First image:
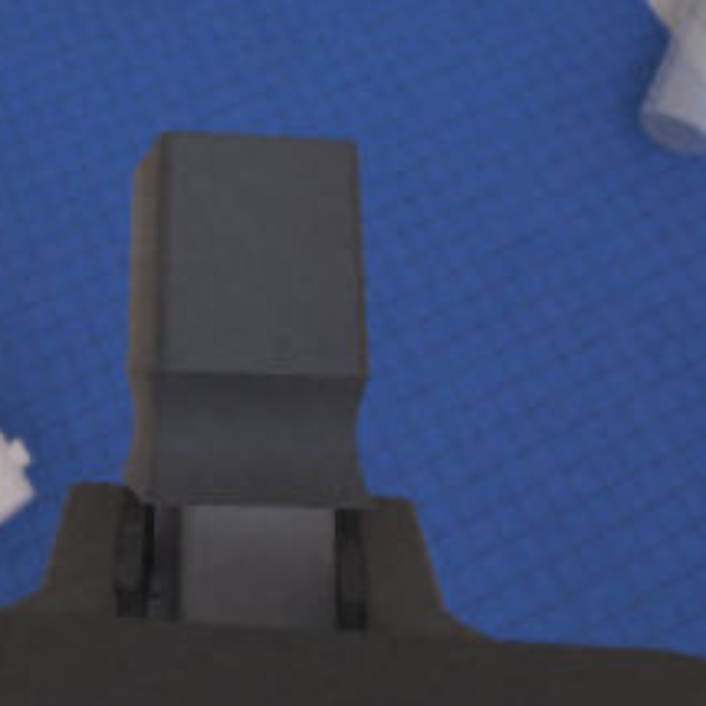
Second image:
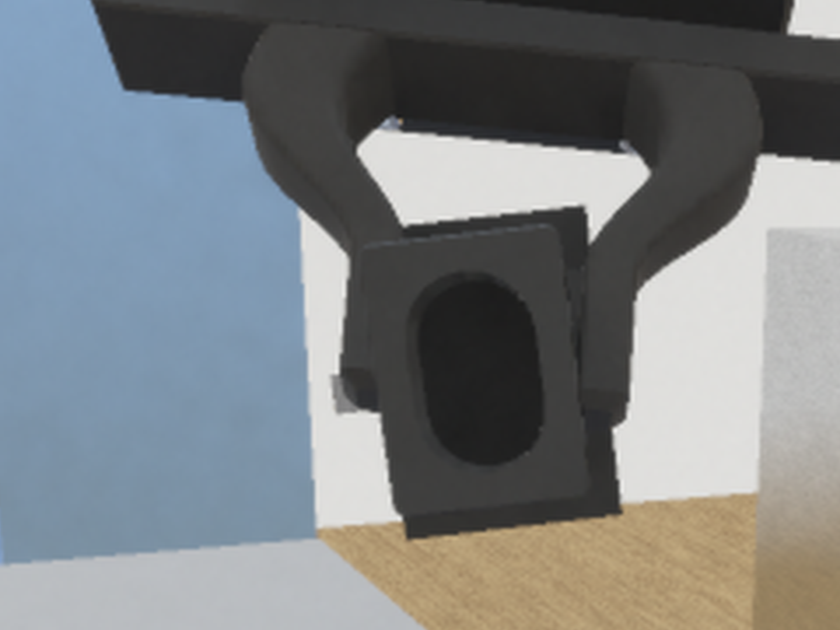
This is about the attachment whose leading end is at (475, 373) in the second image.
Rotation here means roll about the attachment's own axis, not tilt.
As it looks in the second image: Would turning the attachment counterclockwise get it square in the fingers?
no
